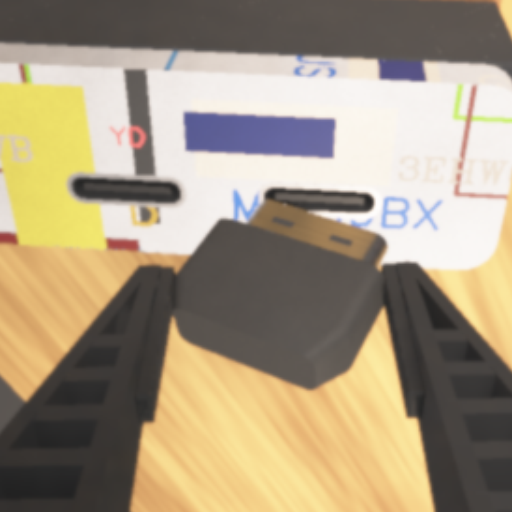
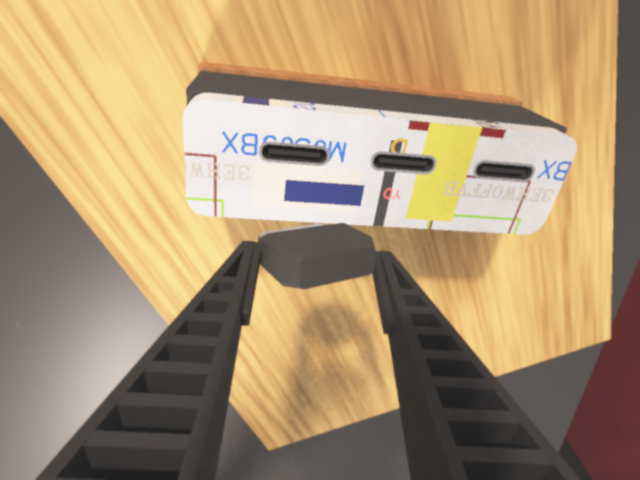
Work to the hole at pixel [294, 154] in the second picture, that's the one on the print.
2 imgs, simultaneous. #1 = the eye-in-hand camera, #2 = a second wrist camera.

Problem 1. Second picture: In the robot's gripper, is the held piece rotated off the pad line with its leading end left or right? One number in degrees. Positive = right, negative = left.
-28
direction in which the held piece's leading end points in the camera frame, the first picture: [0.45, -0.67, 0.59]
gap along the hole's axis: 35.6 mm
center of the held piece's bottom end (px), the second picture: (292, 235)
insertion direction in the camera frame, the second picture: [-0.10, -0.52, 0.85]
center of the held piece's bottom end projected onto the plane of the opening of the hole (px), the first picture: (327, 135)

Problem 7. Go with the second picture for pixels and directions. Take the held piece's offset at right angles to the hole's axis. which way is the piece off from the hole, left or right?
left
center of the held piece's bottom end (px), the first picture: (322, 226)
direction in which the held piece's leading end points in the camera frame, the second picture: [-0.50, -0.31, 0.81]

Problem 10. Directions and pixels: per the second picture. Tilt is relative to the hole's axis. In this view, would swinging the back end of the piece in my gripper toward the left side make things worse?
No

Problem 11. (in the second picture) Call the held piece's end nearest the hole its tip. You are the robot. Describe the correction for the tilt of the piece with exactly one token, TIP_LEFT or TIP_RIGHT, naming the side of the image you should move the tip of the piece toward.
TIP_RIGHT
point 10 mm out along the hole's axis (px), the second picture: (296, 163)
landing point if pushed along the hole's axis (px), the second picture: (288, 192)
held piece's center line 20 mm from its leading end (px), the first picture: (272, 303)
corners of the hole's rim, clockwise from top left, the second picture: (262, 143), (328, 149), (325, 164), (261, 158)
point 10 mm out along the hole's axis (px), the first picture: (317, 224)
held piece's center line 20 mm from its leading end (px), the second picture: (321, 255)

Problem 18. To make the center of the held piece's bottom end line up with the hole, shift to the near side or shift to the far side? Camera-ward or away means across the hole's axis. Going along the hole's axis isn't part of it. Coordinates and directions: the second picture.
near side
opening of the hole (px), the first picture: (319, 200)

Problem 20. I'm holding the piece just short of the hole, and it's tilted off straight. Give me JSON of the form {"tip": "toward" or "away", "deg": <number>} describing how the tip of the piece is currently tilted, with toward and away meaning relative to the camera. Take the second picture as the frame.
{"tip": "away", "deg": 8}
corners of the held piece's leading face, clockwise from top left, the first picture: (259, 195), (389, 235), (387, 257), (262, 218)
